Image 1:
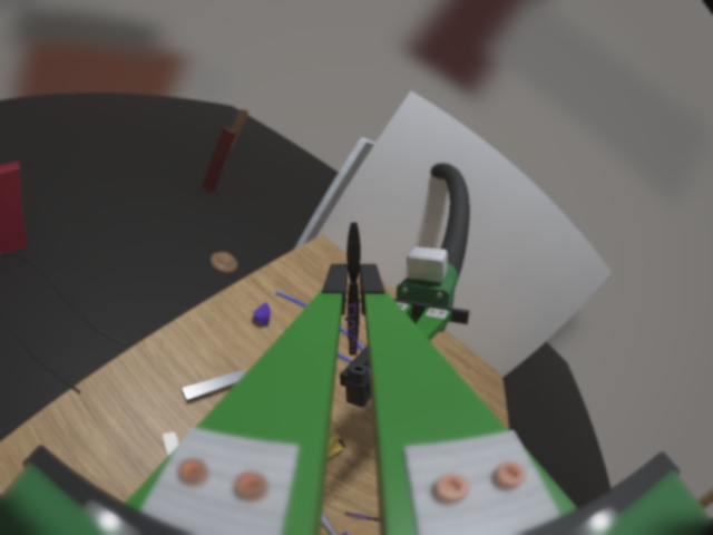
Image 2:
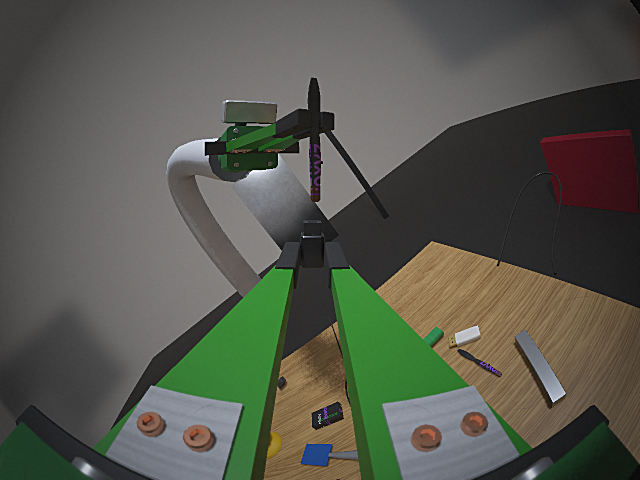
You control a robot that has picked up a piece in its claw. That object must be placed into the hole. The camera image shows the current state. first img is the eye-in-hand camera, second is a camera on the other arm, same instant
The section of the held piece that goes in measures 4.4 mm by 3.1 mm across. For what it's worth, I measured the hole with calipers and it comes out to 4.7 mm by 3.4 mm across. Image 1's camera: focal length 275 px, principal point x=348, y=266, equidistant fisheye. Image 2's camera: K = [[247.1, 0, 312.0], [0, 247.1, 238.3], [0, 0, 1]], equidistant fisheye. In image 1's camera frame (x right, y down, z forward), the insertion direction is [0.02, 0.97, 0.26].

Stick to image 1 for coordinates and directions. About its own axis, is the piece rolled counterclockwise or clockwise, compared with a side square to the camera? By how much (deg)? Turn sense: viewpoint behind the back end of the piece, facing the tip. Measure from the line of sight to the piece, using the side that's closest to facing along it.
Unclear from this view: somewhere between 38 degrees clockwise and 18 degrees counterclockwise. I'd look again from closer, or from another side.
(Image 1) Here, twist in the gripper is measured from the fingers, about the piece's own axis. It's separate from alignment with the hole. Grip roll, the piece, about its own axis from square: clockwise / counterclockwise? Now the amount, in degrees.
Can't tell exactly from this view: probably between 13 degrees clockwise and 43 degrees counterclockwise. A closer look or another angle would help.
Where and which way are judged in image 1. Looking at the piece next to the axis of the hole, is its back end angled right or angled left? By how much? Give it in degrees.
1 degree right
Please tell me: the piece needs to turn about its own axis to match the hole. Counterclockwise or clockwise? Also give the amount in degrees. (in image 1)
Can't tell exactly from this view: somewhere between 53 degrees clockwise and 3 degrees counterclockwise. A closer look or another angle would help.
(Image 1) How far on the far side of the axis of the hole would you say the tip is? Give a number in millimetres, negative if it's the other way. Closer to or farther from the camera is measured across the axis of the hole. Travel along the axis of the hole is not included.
-1.4
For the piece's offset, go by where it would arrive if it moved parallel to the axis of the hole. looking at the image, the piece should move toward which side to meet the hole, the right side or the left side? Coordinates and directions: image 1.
the right side
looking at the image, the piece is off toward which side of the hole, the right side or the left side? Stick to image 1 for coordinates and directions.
the left side
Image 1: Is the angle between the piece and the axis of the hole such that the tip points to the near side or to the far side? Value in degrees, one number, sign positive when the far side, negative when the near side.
0
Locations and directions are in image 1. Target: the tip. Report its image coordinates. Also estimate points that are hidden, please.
x=352, y=354
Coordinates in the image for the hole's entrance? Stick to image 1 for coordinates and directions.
x=358, y=368
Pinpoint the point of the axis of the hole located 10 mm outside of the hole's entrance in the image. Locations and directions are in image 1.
x=358, y=353
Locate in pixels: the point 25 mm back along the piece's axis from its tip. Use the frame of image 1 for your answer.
x=353, y=311
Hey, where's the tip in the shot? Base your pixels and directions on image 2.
x=315, y=201
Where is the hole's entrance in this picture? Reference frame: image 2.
x=312, y=221
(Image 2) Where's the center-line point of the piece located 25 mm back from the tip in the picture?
x=315, y=154
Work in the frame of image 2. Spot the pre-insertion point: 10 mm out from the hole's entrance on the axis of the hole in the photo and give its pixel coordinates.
x=312, y=203
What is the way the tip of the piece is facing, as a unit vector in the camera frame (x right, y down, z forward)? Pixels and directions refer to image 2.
[0.01, 0.97, 0.25]
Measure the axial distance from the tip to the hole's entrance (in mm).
10.5
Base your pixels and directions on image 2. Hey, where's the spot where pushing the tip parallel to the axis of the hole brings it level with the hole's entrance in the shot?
x=315, y=221
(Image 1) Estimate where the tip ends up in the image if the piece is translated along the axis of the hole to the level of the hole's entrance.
x=353, y=370
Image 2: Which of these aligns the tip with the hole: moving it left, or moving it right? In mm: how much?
1.8 mm left
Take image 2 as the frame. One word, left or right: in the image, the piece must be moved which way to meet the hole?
left
